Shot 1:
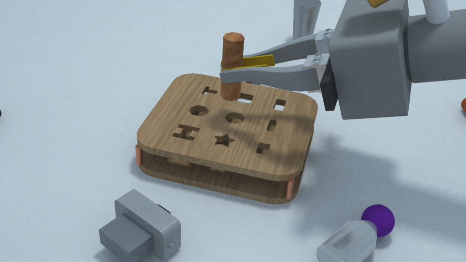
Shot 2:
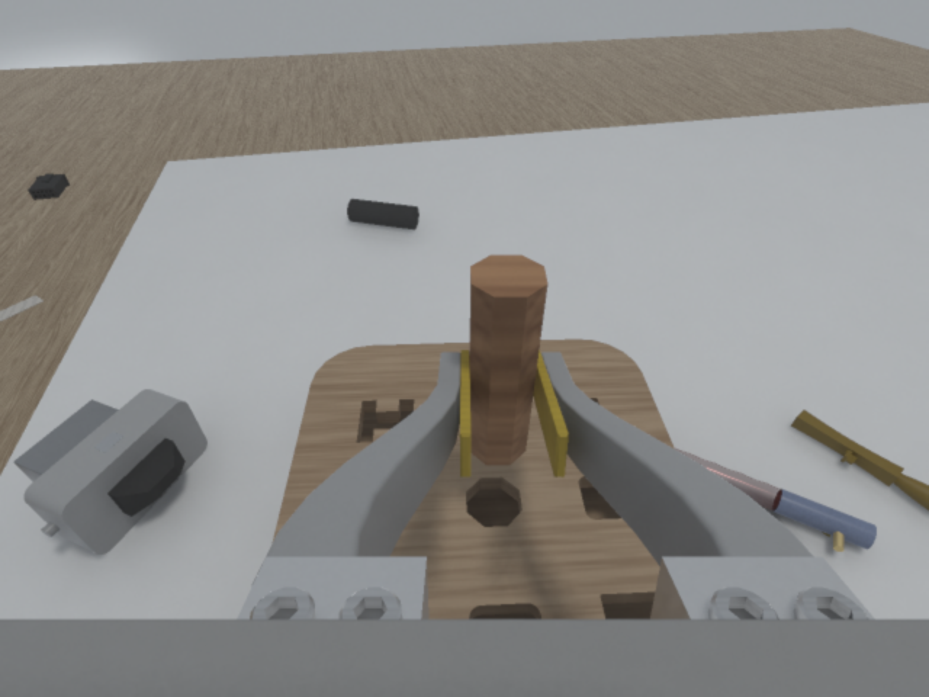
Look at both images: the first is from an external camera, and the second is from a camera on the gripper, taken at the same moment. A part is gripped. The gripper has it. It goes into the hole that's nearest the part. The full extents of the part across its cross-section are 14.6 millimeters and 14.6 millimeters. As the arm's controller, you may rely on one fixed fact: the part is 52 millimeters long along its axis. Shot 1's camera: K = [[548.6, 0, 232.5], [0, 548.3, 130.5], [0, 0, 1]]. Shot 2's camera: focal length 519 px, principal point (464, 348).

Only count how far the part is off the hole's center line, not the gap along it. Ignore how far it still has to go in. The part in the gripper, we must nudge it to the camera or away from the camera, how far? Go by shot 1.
To the camera, 1.6 mm.
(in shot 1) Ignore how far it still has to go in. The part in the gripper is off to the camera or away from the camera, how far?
Away from the camera, 1.6 mm.
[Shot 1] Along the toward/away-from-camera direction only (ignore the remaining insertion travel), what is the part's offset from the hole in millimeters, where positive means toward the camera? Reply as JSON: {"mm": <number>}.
{"mm": -1.6}
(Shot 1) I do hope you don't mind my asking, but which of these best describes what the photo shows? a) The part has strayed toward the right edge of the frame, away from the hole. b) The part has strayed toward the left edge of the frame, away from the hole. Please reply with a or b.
b
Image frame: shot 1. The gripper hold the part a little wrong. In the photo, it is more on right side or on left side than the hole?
Left side
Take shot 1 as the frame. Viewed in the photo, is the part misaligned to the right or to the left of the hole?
Left
